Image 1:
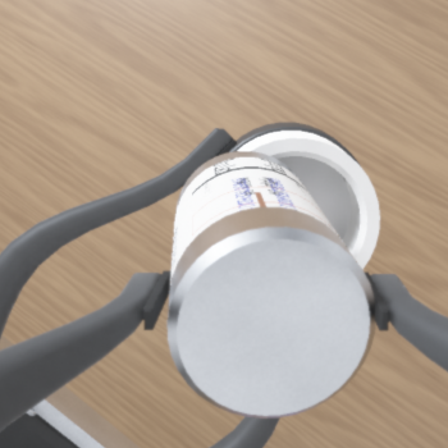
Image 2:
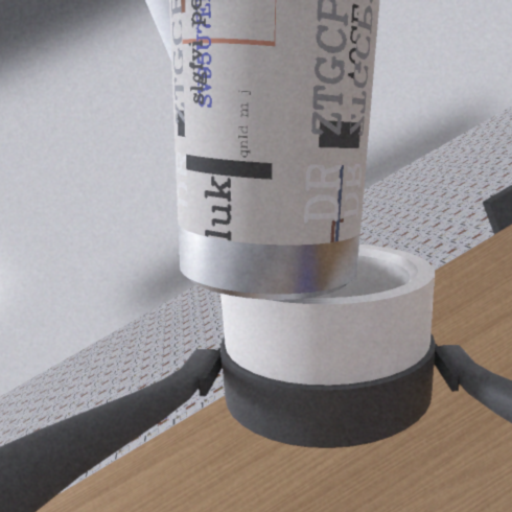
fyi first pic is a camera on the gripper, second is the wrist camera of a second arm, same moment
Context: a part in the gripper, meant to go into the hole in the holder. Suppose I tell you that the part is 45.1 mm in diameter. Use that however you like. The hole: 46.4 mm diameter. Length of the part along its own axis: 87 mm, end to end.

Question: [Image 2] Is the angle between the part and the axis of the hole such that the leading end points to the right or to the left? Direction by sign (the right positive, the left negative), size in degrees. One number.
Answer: -4

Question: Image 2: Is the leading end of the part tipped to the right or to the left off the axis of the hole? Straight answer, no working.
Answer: Left

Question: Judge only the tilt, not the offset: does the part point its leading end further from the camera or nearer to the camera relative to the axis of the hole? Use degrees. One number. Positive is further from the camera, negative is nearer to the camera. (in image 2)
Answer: 0

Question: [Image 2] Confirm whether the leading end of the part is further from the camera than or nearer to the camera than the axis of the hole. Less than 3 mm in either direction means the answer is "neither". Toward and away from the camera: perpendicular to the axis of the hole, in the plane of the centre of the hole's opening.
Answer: Nearer
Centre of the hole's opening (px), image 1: [295, 223]
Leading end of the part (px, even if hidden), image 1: [243, 215]
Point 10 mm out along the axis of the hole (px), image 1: [297, 231]
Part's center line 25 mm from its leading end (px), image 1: [249, 238]
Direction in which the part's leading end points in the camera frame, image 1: [-0.13, -0.30, 0.94]
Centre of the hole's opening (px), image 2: [327, 267]
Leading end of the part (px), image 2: [270, 273]
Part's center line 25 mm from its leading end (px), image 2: [272, 175]
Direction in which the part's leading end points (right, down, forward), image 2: [-0.07, 0.94, 0.35]
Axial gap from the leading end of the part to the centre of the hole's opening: 1.7 mm
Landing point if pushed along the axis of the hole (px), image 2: [270, 279]
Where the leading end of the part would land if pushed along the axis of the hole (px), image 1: [243, 214]

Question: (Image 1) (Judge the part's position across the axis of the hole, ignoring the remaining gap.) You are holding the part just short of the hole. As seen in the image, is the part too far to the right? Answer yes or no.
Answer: No

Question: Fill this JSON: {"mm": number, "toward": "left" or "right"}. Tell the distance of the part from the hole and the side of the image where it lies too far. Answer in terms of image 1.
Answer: {"mm": 17.8, "toward": "left"}
